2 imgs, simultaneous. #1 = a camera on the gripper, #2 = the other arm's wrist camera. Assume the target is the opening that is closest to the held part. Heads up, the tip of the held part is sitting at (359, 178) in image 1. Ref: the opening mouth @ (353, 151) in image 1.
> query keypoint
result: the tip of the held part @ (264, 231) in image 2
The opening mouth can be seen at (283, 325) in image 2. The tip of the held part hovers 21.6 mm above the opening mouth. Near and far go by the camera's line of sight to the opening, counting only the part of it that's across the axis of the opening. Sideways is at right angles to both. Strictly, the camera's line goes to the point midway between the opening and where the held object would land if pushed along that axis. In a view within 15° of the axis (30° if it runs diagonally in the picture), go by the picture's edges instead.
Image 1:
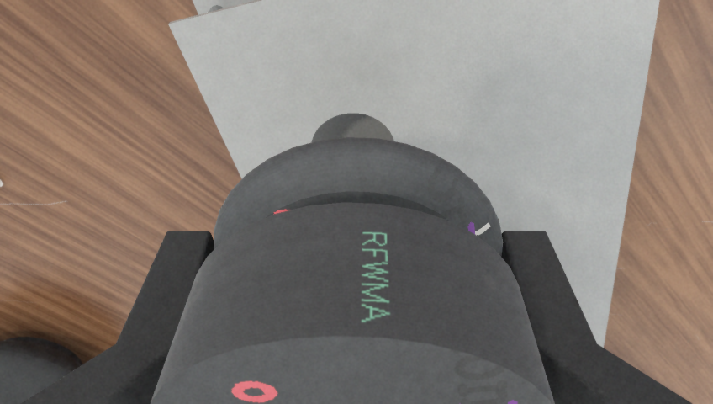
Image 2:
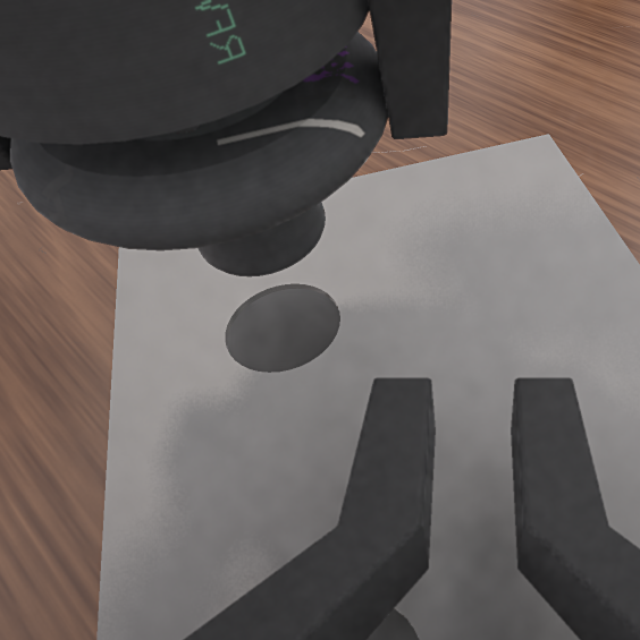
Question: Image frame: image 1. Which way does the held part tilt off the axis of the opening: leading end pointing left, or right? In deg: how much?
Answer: right, 1°
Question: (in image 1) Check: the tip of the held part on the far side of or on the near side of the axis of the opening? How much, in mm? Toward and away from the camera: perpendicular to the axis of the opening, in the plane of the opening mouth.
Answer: near side, 5.7 mm
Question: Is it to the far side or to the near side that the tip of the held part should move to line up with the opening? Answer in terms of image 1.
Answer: far side
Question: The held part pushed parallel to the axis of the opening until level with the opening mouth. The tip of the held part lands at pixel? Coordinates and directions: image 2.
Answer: (293, 305)
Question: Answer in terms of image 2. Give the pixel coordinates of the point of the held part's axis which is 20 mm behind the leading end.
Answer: (225, 145)
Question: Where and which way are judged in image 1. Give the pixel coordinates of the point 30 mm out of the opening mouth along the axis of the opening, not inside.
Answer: (352, 218)
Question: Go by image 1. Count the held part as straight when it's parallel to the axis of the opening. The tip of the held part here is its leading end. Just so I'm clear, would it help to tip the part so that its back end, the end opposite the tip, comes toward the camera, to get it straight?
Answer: Yes
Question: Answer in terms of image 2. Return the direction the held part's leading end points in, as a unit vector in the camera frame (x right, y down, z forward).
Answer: [0.05, 0.58, 0.81]
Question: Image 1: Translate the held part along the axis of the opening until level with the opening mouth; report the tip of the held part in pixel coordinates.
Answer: (359, 133)
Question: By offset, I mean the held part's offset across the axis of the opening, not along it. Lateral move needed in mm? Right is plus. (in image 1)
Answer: -1.7 mm
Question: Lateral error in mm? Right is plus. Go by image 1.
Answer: 1.7 mm
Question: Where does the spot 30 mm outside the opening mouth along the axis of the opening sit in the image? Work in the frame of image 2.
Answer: (236, 218)
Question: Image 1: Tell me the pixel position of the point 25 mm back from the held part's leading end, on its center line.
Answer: (357, 253)
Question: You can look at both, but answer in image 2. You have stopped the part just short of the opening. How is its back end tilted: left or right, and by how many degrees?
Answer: Left, 2°
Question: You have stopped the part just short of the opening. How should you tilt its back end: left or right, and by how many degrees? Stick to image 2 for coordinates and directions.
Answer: Right, 2°
